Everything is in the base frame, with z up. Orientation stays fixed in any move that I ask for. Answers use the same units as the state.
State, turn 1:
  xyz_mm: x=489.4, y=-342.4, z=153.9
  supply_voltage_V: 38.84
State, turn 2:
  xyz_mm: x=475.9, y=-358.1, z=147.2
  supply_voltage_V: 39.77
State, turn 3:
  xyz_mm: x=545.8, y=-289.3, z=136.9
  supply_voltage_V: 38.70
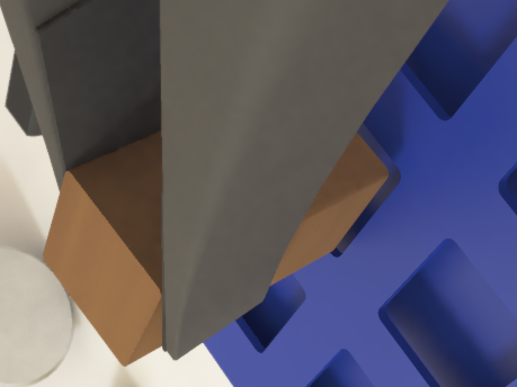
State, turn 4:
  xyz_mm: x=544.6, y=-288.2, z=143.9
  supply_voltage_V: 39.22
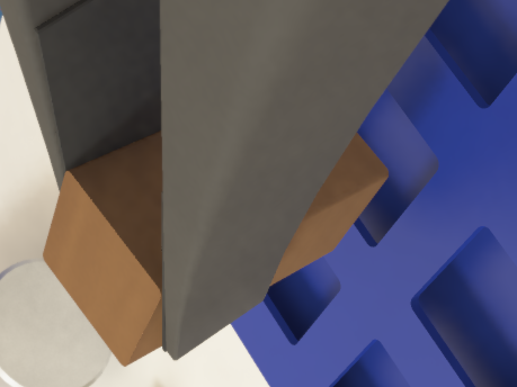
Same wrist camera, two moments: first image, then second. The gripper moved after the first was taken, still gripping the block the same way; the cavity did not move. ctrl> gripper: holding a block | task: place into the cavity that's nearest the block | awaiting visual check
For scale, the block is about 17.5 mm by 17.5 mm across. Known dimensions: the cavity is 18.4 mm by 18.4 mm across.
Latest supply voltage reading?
39.22 V

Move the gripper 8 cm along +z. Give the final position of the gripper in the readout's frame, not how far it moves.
x=544.6, y=-288.2, z=223.9

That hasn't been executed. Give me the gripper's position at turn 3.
x=545.8, y=-289.3, z=136.9
